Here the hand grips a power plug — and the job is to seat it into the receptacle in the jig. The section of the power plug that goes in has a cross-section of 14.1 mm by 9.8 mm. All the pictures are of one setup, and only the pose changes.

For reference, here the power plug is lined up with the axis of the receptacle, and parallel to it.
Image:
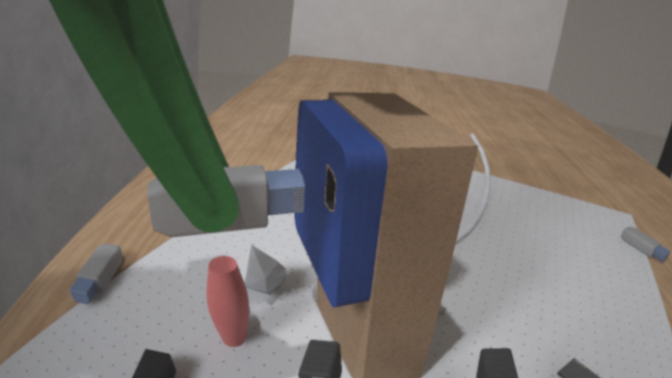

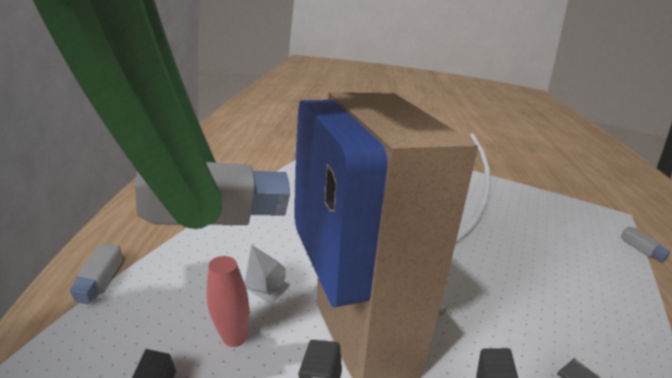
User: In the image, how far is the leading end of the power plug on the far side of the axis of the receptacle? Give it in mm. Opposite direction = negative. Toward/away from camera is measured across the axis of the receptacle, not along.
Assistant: 4.0
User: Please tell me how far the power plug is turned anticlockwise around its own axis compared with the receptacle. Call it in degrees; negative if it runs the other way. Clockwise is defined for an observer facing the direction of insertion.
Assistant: -12
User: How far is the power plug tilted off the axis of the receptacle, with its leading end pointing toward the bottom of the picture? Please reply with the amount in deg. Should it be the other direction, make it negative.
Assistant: 6

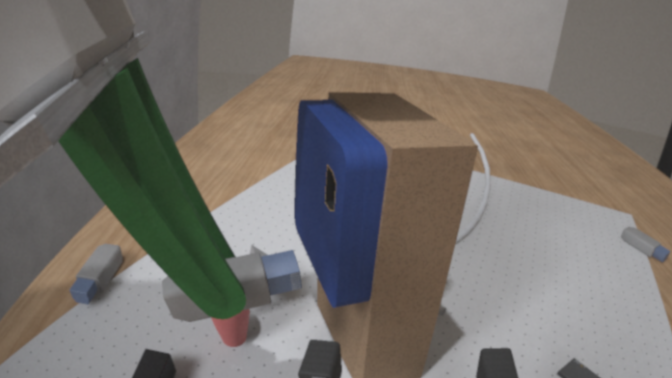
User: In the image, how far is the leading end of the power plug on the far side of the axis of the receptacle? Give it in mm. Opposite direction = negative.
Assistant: 18.1
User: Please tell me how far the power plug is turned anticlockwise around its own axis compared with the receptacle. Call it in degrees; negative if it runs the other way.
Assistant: -8
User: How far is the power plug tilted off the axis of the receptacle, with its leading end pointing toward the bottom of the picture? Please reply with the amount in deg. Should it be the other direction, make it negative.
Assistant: -5

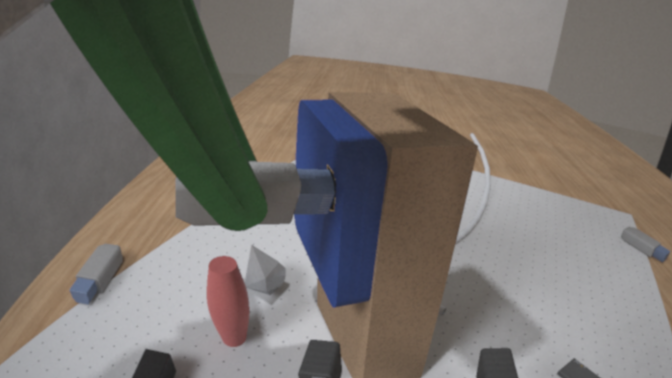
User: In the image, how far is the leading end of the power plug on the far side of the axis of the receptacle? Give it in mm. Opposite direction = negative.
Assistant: -2.0
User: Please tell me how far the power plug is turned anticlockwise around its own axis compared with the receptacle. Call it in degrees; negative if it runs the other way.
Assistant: -17
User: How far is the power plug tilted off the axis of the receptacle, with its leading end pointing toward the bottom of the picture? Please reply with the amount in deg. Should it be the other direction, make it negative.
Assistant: 5

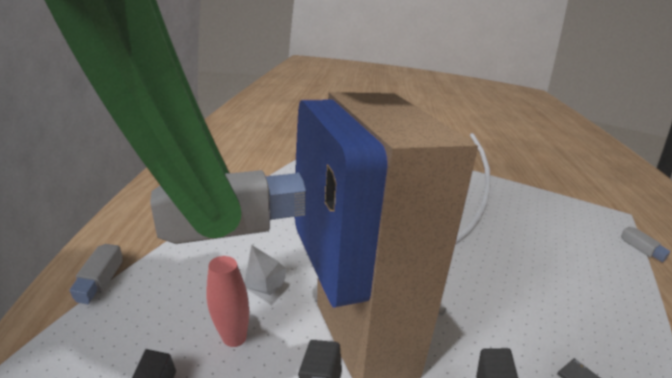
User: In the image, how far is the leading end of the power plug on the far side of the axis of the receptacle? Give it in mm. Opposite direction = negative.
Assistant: 2.0
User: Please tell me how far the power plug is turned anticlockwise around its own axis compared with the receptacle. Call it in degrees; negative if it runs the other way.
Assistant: -1
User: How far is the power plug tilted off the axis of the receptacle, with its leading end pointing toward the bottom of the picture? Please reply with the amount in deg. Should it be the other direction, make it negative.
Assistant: -2

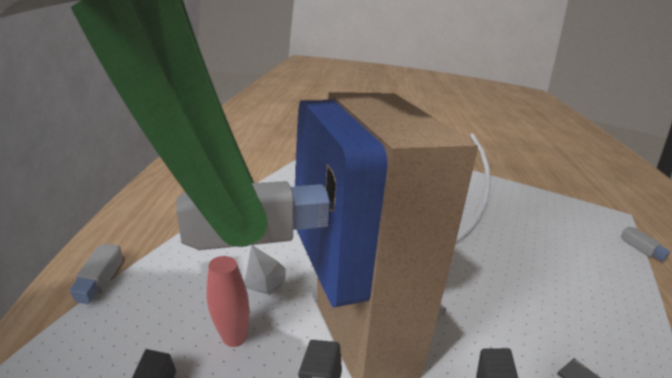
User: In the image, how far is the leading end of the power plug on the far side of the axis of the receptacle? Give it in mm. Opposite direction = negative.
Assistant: 2.8
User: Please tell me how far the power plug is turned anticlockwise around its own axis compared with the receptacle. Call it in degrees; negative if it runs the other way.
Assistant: 0
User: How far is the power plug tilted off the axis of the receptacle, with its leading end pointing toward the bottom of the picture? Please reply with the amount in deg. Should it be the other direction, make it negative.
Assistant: 1

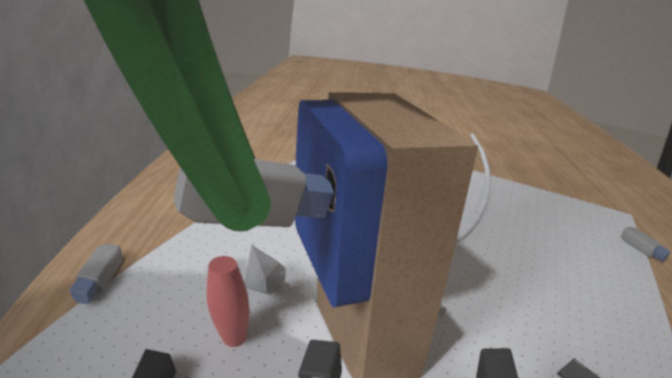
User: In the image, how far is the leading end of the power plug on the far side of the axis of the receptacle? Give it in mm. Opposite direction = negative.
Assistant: 1.9
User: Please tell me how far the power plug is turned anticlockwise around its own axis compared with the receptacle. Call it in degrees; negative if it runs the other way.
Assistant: 0
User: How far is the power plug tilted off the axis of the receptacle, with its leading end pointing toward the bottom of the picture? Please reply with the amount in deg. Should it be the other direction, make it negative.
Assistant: 9

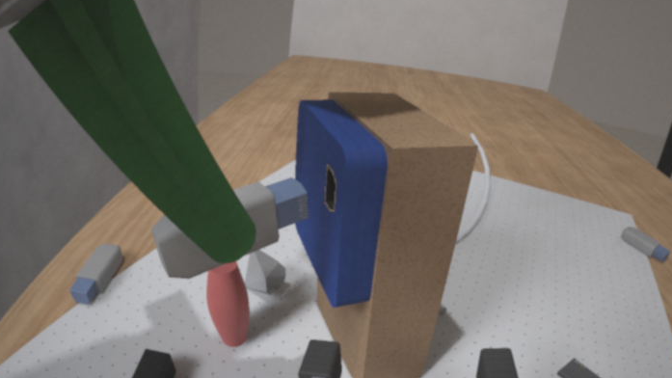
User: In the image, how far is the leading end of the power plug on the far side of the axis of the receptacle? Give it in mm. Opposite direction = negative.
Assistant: 1.2
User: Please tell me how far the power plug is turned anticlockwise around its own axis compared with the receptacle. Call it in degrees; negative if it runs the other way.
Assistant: 1
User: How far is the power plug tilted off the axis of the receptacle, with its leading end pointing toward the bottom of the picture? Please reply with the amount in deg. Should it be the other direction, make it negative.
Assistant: -13
